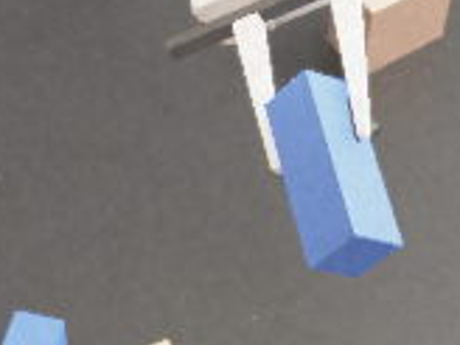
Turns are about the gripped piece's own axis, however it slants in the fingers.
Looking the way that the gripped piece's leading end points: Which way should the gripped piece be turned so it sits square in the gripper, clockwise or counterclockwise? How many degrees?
Counterclockwise, 24 deg
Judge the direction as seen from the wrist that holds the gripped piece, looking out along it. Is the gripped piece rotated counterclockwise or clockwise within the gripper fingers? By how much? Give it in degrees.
Clockwise, 24 deg
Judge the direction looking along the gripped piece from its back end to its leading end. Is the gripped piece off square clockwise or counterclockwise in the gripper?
Clockwise
